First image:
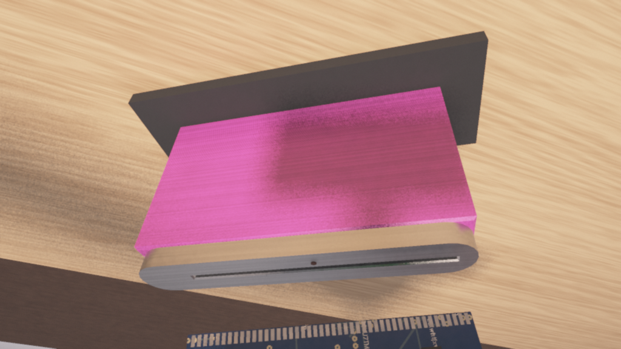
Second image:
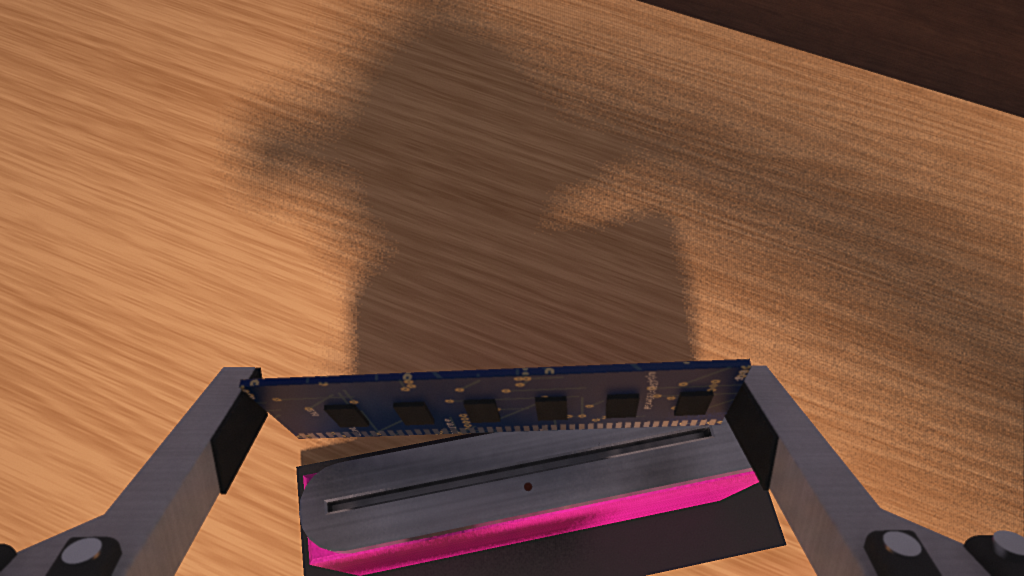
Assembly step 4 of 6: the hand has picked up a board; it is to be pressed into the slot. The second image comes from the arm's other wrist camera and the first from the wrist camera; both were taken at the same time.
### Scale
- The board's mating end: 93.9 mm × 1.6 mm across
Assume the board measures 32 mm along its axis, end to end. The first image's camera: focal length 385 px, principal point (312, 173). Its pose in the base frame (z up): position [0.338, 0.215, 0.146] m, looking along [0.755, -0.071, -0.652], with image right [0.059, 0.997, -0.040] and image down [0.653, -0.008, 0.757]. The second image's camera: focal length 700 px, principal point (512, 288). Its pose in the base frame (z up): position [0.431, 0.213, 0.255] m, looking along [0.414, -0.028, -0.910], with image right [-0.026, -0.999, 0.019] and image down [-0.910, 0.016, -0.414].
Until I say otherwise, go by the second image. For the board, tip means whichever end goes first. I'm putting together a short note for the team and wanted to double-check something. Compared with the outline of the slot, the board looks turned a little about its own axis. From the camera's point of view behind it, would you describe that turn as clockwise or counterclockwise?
Clockwise

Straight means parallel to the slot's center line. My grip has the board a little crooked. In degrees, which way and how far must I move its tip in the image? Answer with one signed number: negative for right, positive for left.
6°

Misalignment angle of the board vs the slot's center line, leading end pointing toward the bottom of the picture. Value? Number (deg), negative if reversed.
5

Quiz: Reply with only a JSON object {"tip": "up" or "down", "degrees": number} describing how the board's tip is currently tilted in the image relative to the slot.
{"tip": "down", "degrees": 5}

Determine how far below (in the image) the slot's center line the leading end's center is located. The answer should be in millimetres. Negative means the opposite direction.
-6

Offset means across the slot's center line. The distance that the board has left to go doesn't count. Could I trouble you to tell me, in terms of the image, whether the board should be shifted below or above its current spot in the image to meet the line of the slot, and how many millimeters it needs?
Below, 6 mm

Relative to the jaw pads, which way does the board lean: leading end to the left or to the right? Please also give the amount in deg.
Right, 6°
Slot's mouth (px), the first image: (316, 268)
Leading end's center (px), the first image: (329, 323)
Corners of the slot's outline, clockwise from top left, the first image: (196, 275), (452, 257), (452, 260), (198, 278)
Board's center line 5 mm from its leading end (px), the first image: (331, 339)
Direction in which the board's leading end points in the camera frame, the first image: [-0.07, -0.81, 0.59]
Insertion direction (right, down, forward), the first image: [0.04, -0.76, 0.65]
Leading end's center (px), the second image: (505, 428)
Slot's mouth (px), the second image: (524, 468)
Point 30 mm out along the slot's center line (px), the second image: (529, 441)
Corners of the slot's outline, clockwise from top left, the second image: (333, 500), (703, 427), (706, 436), (334, 510)
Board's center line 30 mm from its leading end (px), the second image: (489, 377)
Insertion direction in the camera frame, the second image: [-0.02, 0.41, 0.91]
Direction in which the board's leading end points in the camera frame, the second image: [0.09, 0.49, 0.87]
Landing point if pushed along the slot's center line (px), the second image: (504, 444)
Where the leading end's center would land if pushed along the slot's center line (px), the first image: (330, 276)
